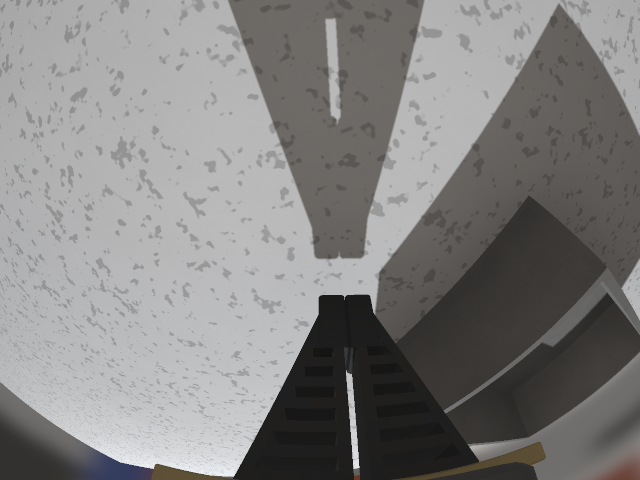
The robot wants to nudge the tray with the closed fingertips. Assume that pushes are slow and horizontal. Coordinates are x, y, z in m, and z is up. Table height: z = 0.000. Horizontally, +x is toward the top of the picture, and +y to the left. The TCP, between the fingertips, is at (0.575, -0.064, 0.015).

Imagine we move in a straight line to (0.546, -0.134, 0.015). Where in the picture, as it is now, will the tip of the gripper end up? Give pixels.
(478, 340)

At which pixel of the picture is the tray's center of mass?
(532, 353)

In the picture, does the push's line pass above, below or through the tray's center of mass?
Through it

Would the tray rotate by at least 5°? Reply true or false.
false

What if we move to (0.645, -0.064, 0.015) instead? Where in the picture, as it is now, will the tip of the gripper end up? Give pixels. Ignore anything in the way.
(354, 120)

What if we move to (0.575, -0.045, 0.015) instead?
(295, 310)

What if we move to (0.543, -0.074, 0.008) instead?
(360, 343)
